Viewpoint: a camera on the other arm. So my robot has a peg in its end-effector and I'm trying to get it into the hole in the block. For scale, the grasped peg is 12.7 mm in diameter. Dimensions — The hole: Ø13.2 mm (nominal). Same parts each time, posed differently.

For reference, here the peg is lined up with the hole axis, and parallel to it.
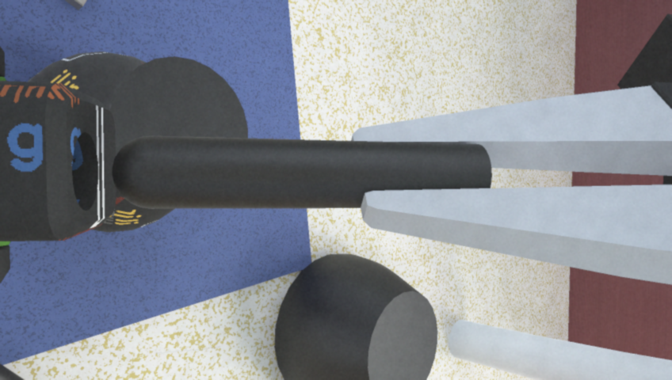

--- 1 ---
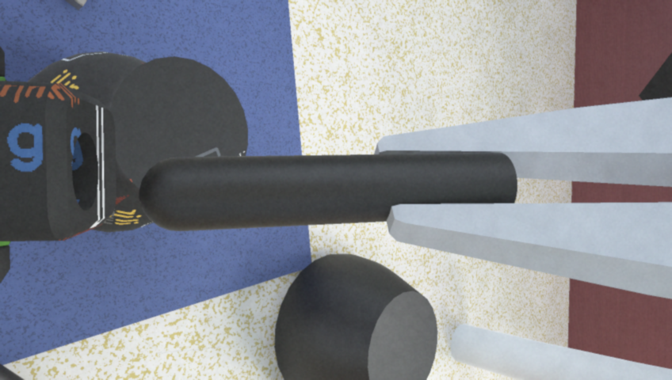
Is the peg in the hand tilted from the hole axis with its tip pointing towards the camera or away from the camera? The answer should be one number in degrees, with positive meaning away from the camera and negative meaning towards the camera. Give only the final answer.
-2
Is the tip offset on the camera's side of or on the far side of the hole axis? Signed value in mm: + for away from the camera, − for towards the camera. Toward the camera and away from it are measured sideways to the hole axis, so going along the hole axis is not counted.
-2.5
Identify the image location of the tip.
(140, 195)
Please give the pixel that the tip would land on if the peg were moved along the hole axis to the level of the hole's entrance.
(81, 195)
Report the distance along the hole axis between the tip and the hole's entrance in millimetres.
9.1 mm

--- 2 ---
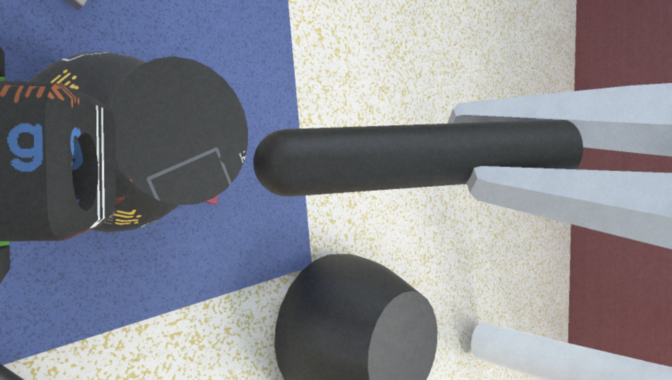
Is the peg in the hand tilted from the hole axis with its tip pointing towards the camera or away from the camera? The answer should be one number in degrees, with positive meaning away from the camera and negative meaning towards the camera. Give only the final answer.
-4
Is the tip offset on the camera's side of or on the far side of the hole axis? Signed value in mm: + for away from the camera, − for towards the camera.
+1.4
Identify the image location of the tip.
(253, 164)
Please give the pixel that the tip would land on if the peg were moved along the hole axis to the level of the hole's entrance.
(89, 162)
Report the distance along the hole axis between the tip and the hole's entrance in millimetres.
27.8 mm
